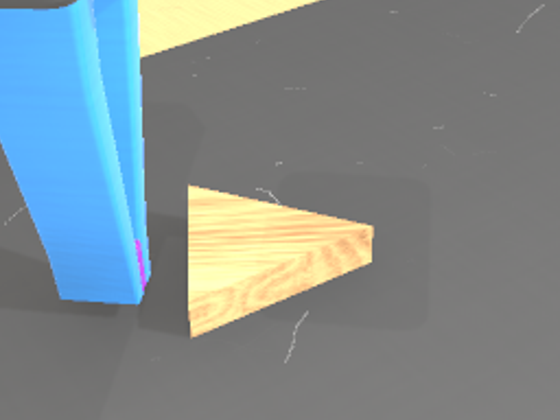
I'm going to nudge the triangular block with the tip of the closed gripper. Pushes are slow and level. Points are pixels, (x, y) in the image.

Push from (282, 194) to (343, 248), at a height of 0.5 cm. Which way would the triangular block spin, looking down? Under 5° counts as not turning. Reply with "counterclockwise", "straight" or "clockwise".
clockwise
